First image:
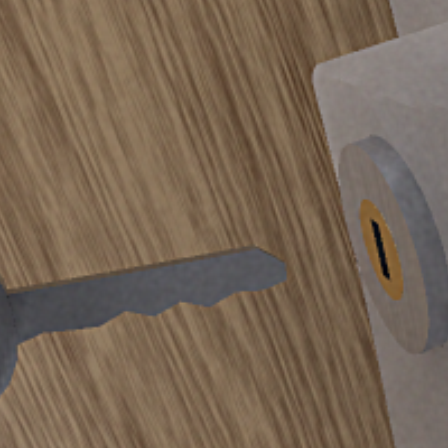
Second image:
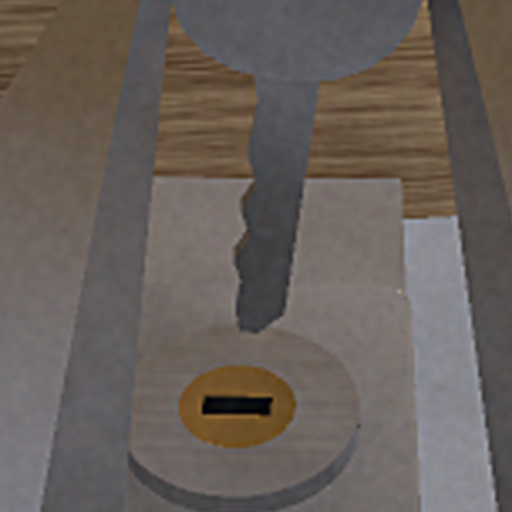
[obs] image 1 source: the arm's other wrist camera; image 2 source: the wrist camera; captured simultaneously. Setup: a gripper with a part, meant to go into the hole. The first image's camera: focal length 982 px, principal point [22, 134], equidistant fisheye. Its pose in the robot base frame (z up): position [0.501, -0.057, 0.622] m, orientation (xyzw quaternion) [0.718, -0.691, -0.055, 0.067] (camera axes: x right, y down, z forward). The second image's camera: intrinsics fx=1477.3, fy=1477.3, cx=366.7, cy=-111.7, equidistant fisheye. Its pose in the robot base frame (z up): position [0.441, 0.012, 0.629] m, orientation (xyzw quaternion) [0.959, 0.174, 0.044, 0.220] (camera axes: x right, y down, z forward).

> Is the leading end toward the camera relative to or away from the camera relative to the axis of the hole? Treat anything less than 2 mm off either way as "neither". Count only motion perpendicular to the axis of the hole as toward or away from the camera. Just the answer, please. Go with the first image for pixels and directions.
neither
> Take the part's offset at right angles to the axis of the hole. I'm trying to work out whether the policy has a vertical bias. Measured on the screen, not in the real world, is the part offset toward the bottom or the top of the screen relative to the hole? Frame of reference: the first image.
Top
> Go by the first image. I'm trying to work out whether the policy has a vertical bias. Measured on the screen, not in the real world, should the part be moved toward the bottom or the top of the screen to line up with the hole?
Bottom
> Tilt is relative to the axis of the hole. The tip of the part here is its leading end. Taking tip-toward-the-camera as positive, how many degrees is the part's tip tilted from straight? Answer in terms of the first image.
-2 degrees
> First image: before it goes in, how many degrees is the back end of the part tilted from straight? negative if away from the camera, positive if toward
+2°
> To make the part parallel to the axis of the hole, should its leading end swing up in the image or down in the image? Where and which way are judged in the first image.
up
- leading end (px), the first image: [284, 269]
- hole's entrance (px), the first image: [381, 249]
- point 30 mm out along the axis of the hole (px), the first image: [141, 331]
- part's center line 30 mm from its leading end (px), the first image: [29, 316]
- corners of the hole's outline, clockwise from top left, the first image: [370, 218], [378, 224], [391, 281], [383, 274]
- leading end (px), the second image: [248, 325]
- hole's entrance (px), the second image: [237, 405]
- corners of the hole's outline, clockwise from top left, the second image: [203, 395], [272, 397], [271, 415], [201, 414]
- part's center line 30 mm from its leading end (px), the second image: [281, 86]
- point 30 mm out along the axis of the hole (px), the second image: [223, 189]
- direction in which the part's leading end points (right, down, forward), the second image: [-0.14, 0.90, 0.42]
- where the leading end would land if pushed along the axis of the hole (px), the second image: [253, 405]
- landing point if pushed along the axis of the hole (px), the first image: [378, 236]
